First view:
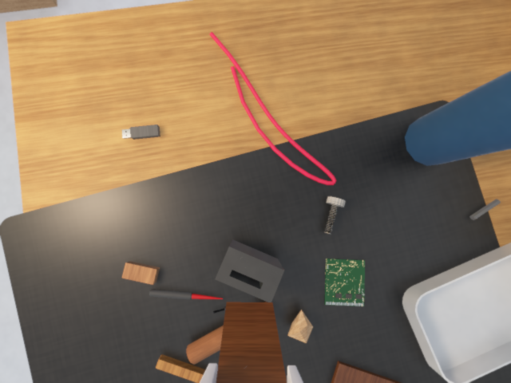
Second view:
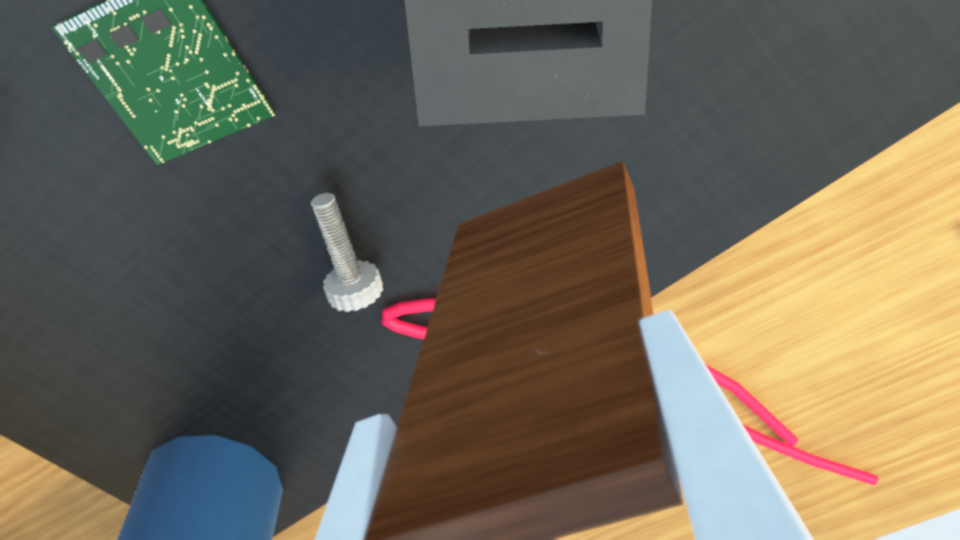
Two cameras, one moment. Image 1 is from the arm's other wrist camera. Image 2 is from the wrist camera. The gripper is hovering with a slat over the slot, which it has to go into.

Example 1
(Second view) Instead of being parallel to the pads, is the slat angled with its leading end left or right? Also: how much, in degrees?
2.5° right

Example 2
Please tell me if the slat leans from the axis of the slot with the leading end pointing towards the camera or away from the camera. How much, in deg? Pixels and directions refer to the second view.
11.5° away

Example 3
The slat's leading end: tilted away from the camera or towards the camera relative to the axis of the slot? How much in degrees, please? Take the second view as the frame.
11.5° away

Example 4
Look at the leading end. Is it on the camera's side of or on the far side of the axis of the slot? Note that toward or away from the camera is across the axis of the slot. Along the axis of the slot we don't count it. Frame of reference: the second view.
Far side

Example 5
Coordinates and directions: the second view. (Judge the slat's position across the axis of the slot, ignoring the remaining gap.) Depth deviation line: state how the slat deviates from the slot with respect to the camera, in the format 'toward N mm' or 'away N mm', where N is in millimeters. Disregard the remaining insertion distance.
away 2.1 mm

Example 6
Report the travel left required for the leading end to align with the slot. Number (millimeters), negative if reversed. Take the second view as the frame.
-2.7

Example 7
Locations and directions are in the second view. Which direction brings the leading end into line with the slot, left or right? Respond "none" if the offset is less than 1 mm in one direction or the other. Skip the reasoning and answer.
Right

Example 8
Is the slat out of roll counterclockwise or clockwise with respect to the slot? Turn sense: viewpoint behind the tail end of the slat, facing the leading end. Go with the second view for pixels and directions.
Counterclockwise

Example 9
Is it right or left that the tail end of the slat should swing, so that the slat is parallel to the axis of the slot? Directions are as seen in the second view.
Right

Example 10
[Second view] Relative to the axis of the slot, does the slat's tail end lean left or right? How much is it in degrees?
4.2° left

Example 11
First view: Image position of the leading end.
(249, 305)

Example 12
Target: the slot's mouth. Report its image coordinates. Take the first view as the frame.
(246, 279)

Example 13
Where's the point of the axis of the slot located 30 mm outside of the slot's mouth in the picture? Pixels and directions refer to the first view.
(246, 287)

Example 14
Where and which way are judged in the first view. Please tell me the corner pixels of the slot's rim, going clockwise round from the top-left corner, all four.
(232, 269), (263, 282), (260, 289), (229, 275)

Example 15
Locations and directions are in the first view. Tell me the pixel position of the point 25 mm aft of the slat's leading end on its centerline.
(249, 326)

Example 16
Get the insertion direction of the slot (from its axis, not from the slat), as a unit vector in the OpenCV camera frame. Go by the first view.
[-0.03, 0.06, 1.00]

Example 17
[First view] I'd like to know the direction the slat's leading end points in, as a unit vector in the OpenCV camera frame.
[-0.04, -0.15, 0.99]

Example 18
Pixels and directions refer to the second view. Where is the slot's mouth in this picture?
(535, 38)

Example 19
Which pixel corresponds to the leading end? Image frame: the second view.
(544, 206)

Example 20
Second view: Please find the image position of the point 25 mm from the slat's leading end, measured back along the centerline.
(540, 258)

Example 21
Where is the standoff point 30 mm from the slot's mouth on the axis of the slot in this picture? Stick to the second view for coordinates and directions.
(541, 84)

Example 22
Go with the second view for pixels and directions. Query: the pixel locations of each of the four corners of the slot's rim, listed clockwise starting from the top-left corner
(467, 28), (603, 21), (602, 47), (469, 54)

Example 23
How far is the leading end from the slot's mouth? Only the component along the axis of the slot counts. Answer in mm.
82.9 mm

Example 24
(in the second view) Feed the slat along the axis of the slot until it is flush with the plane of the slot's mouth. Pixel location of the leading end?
(526, 46)

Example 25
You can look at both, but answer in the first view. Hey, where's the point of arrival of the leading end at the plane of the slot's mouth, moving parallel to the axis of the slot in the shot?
(249, 278)
